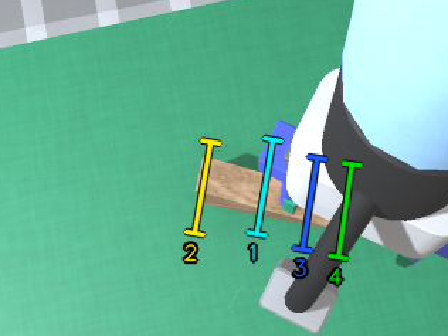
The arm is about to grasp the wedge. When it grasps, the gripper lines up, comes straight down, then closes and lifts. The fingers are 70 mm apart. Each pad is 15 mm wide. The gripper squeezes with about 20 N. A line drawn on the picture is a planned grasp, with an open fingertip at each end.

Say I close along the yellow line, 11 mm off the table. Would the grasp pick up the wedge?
Yes.
